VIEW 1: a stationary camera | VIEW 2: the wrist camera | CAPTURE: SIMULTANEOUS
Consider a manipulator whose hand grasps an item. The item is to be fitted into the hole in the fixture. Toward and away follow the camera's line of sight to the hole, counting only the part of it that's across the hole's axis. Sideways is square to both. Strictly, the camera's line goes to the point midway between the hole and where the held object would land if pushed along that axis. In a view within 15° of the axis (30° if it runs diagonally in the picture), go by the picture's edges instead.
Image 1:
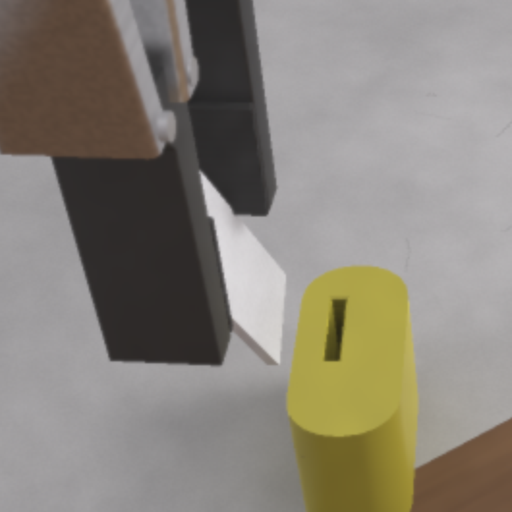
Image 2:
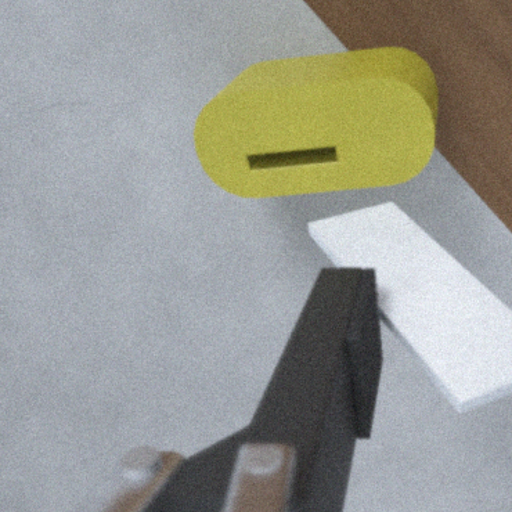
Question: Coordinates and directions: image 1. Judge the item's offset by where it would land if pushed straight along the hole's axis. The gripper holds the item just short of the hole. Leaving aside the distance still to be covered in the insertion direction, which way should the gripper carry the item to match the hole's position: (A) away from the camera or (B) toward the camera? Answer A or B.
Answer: A
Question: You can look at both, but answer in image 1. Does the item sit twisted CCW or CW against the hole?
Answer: It sits twisted 4° CW.
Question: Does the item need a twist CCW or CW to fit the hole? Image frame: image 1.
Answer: It needs a 4° twist CCW.
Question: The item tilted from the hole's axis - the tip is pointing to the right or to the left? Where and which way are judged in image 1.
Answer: Right
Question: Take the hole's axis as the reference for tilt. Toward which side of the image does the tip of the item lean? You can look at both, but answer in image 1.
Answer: Right
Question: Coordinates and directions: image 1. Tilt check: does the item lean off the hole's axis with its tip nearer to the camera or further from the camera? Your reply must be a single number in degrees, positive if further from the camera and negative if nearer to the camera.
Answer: 28
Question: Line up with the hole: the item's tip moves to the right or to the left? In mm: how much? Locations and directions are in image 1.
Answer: 13 mm right
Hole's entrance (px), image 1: [335, 328]
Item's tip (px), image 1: [277, 320]
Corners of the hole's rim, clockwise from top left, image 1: [331, 298], [346, 297], [339, 360], [323, 360]
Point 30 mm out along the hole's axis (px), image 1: [320, 228]
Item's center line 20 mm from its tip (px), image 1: [249, 289]
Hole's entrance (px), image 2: [292, 159]
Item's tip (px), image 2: [350, 217]
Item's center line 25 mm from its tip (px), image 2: [397, 265]
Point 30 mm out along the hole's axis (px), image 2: [265, 204]
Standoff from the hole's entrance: 16 mm
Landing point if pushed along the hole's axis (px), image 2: [358, 191]
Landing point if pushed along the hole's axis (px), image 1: [286, 372]
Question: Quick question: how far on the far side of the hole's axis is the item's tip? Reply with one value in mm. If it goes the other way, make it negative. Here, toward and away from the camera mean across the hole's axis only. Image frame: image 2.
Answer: 0
